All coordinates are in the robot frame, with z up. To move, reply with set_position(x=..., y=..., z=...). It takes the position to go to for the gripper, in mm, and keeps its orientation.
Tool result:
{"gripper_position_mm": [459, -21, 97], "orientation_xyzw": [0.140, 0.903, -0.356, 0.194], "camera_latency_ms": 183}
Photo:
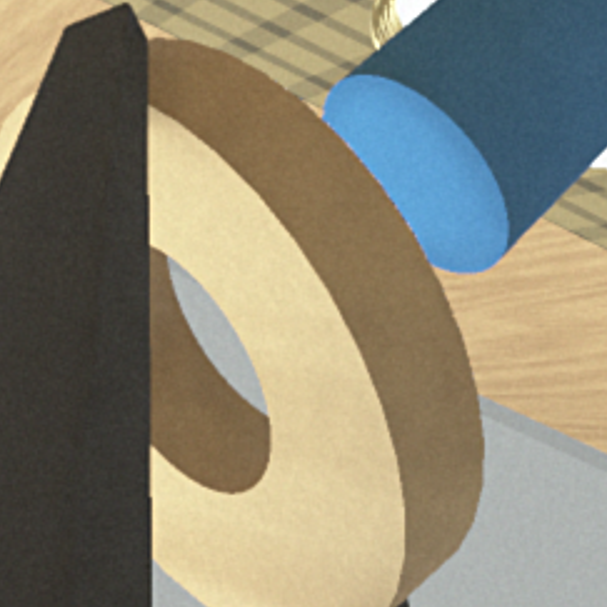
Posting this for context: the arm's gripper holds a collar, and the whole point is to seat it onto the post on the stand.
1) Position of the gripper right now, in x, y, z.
[459, -21, 97]
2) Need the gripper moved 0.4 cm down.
set_position(x=459, y=-21, z=93)
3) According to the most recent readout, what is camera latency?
183 ms
